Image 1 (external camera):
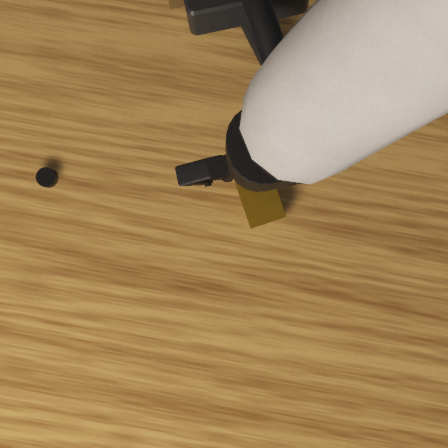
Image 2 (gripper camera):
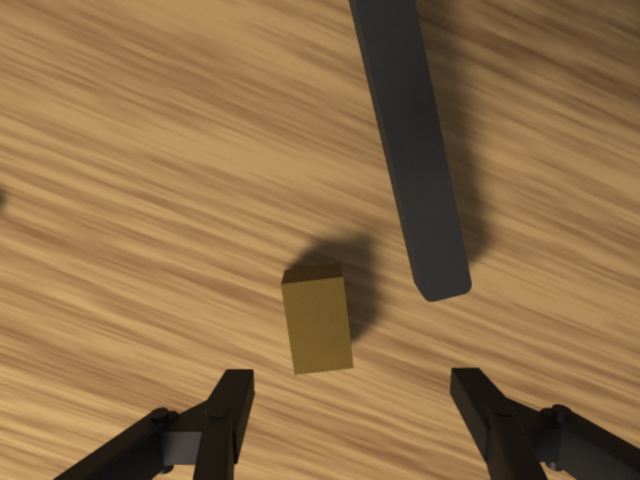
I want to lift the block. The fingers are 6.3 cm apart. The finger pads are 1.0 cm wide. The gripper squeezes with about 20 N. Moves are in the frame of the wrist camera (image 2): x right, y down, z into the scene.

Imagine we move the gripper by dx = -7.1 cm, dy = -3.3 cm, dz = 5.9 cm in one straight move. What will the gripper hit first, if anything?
Nothing

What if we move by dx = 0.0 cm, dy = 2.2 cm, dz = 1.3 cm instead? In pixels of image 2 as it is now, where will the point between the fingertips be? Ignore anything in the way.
(349, 433)

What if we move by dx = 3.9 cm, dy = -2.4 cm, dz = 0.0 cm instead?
(473, 307)
